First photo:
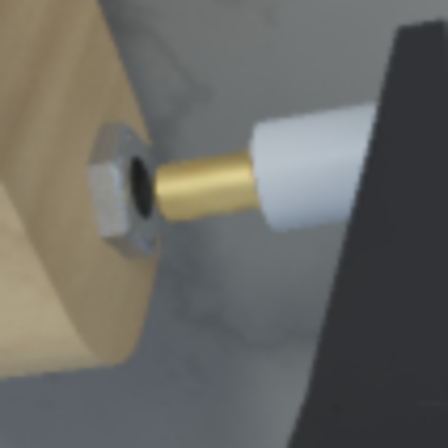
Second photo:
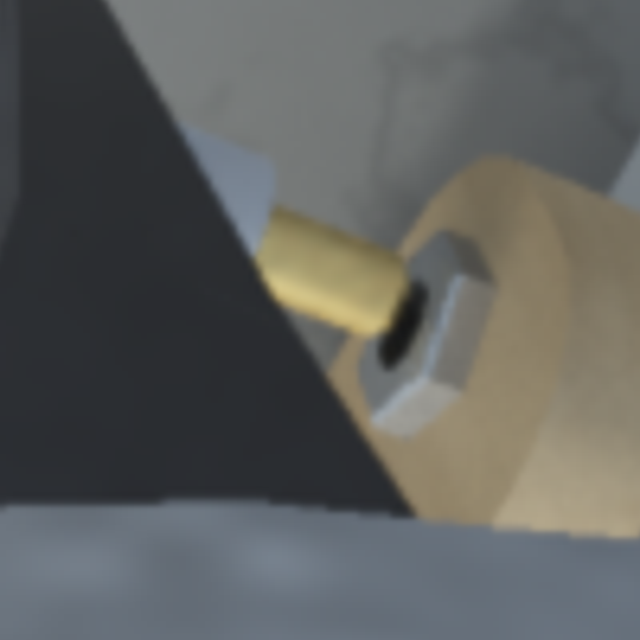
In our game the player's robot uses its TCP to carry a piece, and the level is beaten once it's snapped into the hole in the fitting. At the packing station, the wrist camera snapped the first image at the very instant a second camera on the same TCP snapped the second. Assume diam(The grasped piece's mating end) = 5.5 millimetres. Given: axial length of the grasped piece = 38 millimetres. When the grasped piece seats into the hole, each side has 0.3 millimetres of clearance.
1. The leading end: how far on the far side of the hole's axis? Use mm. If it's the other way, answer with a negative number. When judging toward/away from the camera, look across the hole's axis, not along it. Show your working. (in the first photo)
The first photo: leading end at (158, 194), hole at (141, 188)
The second photo: leading end at (394, 299), hole at (403, 324)
Let g be the gap along the axis, d the offset away from the first photo's camera, and s the offset downward in the first photo
s ≈ 0.9 mm
In the first photo it looks 1.6 mm out along the axis: 0.94 g + 0.33 d = 1.6
In the second photo it looks -1.3 mm across the axis (down is positive): -0.85 d - 0.53 s = -1.3
Solving: g = 1.4 mm, d = 1.0 mm
So: 1.0
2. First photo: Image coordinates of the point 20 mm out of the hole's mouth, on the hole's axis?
(344, 154)
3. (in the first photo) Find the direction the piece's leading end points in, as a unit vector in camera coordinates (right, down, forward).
[-0.98, 0.17, 0.12]
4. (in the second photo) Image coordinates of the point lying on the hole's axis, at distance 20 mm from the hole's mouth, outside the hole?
(112, 209)
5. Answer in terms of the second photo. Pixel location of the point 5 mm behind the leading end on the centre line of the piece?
(323, 271)
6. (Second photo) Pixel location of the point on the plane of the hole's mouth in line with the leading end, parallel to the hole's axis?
(412, 306)
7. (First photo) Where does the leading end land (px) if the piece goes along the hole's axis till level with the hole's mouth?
(145, 196)
